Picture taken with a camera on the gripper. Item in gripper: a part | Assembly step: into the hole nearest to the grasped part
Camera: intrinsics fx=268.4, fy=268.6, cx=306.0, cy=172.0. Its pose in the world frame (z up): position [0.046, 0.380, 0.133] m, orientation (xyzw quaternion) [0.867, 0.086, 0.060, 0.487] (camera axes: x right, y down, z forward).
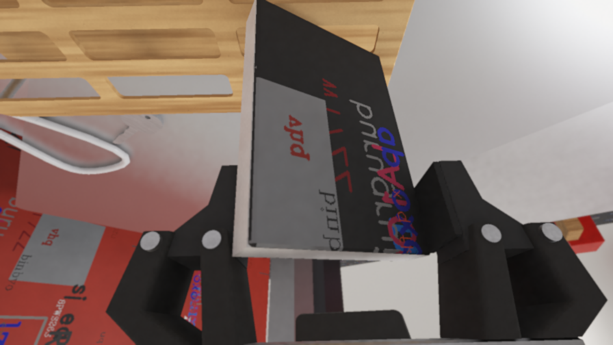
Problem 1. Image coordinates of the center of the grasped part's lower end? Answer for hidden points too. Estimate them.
(318, 41)
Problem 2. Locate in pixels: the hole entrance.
(307, 42)
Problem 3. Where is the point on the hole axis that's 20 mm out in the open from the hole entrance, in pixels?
(308, 71)
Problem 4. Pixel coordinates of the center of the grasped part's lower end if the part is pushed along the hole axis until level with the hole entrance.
(318, 36)
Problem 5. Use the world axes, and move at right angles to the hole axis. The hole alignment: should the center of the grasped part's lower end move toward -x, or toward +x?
-x
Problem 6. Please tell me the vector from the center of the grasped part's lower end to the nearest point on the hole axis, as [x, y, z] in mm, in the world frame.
[-4.0, -3.5, 0.0]
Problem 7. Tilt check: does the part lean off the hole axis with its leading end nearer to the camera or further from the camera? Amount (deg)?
nearer, 5°
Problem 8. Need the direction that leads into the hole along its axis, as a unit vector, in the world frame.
[0.00, 0.00, -1.00]
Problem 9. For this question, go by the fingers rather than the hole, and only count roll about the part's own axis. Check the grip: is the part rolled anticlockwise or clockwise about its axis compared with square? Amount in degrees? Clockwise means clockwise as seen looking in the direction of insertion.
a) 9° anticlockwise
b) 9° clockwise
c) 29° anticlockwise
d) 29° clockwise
d
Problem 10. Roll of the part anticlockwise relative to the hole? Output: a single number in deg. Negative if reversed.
-29
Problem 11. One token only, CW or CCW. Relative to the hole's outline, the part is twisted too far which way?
CW
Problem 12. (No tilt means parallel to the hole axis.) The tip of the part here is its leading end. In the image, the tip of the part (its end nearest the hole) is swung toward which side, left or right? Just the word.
left
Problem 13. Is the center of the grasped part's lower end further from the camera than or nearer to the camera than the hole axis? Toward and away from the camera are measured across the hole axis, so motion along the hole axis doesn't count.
nearer
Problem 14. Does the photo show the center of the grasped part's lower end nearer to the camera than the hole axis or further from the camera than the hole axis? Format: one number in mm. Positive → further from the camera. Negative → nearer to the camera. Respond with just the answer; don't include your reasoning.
-2.2
